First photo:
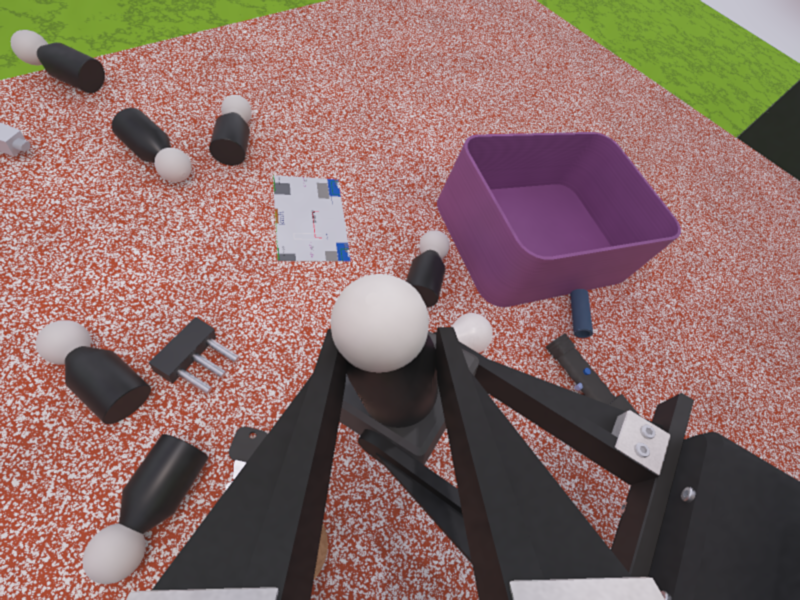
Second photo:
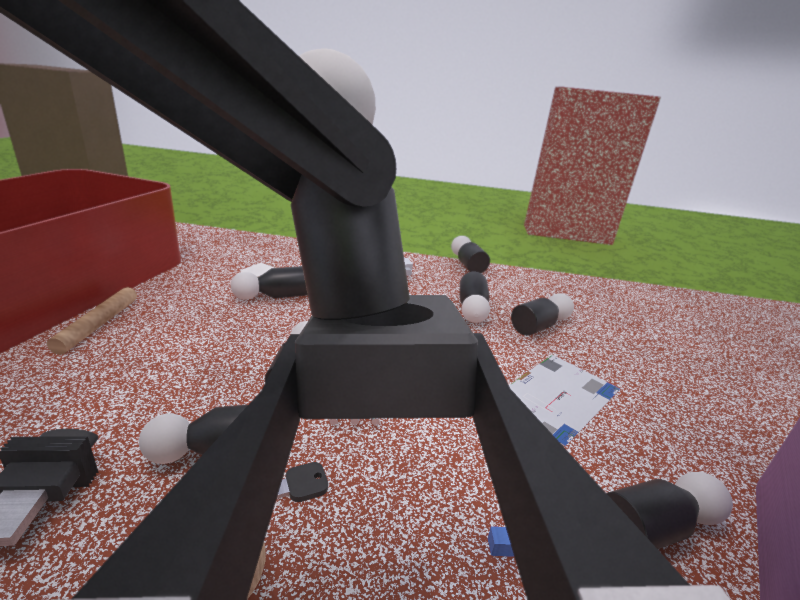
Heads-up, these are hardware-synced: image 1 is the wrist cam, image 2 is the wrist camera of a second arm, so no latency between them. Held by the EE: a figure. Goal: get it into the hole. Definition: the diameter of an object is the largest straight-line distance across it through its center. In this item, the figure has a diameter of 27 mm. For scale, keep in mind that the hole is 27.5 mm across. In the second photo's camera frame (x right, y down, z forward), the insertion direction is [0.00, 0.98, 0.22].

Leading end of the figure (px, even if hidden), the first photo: (399, 389)
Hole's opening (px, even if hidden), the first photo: (400, 373)
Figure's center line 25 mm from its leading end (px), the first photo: (391, 363)
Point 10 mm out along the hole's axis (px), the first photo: (400, 360)
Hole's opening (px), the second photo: (385, 312)
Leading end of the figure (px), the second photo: (361, 306)
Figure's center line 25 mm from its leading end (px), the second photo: (345, 214)
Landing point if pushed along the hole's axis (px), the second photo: (361, 316)
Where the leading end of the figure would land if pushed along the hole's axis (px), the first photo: (399, 392)
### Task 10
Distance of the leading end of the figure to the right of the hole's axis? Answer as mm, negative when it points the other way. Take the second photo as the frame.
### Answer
-6.6
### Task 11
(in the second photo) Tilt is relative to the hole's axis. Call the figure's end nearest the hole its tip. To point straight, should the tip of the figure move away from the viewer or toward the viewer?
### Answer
away
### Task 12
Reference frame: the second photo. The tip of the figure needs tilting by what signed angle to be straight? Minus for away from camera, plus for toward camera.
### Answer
-1.7°
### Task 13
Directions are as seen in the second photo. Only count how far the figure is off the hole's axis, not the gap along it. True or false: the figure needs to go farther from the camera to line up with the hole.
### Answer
True
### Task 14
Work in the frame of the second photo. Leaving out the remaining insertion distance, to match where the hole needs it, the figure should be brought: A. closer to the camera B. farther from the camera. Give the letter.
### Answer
B
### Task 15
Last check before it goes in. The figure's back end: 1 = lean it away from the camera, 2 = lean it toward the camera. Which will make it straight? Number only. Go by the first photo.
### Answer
1
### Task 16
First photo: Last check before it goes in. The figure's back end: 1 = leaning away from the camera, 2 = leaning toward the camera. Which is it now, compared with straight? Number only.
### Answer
2
